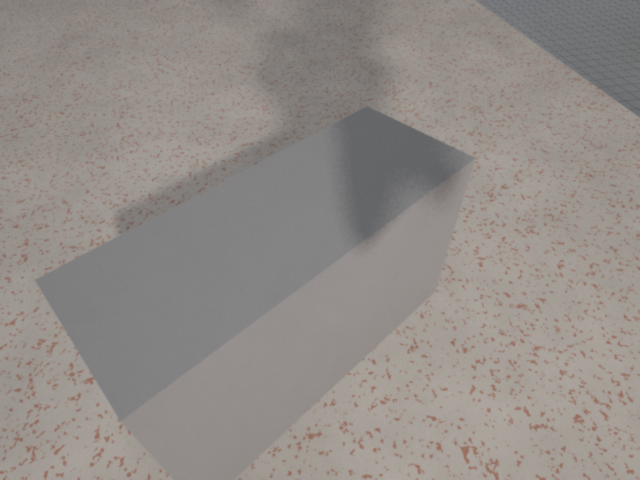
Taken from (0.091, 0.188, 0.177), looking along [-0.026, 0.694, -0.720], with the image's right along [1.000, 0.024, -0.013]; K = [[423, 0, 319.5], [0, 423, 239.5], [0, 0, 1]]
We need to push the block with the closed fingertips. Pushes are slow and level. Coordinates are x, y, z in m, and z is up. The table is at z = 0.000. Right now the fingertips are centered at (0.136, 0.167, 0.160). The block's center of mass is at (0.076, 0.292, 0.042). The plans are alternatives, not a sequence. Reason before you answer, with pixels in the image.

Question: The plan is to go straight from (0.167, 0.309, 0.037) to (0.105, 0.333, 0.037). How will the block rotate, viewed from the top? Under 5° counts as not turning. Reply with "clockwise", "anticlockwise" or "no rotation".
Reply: Center of mass: (292, 287)
Path: (507, 266) to (359, 226)
Looking along the push, its line passes 0.048 m right of the center of mass.
Pushing on the right turns it counterclockwise.
Answer: anticlockwise

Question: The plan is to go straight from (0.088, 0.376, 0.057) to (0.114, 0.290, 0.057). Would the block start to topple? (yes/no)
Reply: Center of mass: (292, 287)
Path: (325, 138) to (392, 266)
The push is 0.057 m up, and the edge of the base is 0.032 m past the center of mass.
Tipping takes table friction over about 0.6, and most tables have less.
Answer: no
